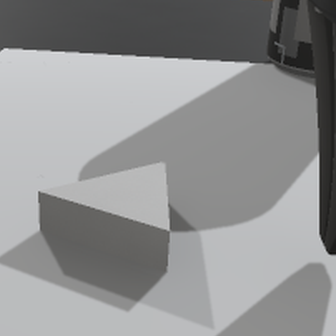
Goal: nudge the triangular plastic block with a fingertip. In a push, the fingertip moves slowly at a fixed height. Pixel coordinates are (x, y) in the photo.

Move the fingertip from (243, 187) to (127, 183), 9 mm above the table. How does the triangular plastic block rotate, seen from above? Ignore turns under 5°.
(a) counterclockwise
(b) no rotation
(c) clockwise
a
